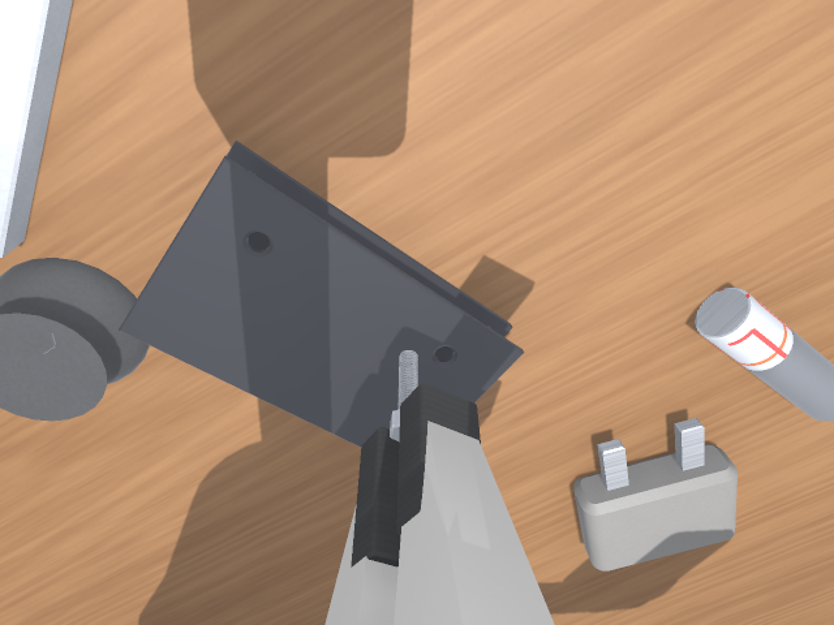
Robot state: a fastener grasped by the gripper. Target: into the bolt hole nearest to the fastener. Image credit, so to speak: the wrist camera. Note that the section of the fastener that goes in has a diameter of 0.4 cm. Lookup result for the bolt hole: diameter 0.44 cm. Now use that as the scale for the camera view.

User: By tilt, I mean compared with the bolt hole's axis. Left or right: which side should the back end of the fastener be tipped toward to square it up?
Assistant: Right
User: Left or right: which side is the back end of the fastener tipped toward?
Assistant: Left
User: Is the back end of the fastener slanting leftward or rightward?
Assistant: It slants leftward.
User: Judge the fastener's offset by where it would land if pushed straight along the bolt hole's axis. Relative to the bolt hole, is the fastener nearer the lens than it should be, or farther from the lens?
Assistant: Nearer
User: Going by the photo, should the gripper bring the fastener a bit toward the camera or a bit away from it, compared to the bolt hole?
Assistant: A bit away from the camera, 8 mm.
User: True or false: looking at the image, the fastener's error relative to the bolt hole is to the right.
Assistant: False
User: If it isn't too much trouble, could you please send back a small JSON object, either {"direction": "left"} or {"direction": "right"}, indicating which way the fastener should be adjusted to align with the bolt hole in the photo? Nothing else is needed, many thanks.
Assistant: {"direction": "right"}
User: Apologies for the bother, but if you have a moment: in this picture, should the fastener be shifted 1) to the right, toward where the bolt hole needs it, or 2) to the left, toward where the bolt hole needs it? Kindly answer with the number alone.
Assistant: 1
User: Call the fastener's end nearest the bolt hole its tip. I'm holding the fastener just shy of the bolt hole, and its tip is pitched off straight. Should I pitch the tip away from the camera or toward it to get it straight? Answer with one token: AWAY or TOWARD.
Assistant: AWAY
